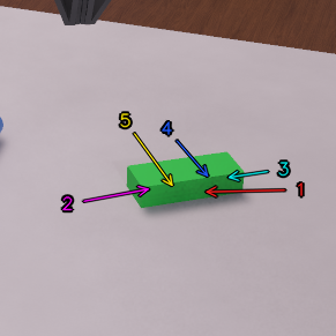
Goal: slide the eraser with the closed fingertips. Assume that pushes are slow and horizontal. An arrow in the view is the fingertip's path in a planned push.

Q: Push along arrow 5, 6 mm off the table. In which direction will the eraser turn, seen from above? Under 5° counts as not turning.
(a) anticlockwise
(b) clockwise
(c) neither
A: a
